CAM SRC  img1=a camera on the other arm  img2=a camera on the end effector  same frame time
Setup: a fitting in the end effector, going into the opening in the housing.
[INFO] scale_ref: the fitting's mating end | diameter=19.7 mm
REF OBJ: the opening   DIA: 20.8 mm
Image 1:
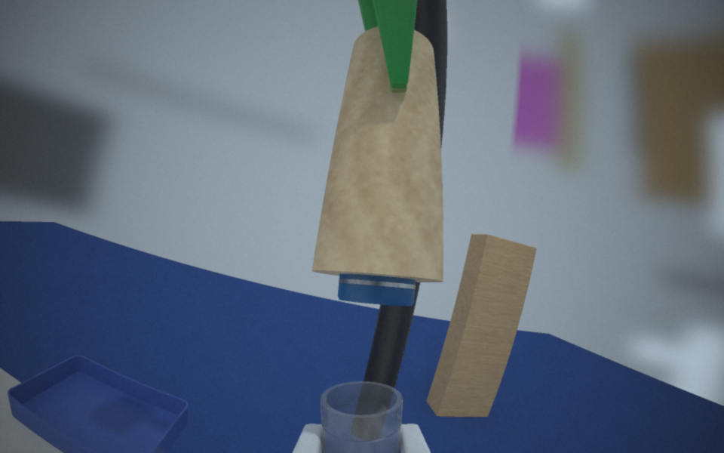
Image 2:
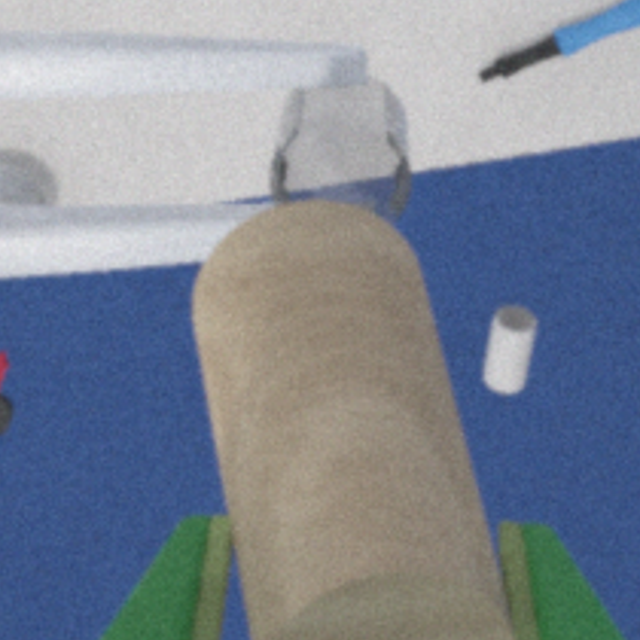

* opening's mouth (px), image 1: (361, 397)
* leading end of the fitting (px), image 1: (375, 302)
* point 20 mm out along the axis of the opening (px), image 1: (361, 333)
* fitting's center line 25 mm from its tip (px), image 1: (383, 208)
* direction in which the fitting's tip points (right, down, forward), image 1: [-0.09, 0.98, -0.18]
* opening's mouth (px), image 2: (340, 180)
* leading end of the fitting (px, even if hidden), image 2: (303, 280)
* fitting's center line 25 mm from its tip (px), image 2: (324, 376)
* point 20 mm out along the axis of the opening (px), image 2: (337, 230)
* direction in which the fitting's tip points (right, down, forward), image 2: [-0.10, -0.38, 0.92]
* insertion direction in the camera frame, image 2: [0.06, -0.31, 0.95]
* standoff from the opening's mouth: 29.8 mm
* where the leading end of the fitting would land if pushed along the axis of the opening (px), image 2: (311, 200)
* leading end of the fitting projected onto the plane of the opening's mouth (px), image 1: (374, 405)
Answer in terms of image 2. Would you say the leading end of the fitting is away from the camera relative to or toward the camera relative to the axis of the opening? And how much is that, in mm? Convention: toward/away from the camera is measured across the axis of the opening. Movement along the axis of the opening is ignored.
4.1 mm away
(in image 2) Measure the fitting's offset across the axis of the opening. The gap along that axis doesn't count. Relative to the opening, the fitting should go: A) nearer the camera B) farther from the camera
A
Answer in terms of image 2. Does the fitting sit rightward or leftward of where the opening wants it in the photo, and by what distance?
Leftward, 4.6 mm
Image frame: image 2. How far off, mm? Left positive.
4.6 mm
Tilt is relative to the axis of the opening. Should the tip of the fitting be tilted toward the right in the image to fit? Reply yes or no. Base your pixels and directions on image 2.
yes
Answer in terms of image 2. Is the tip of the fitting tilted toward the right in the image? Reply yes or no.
no
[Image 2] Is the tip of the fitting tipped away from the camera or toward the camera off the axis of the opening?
toward
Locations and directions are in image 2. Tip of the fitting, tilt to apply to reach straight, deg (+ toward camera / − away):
-4.0°
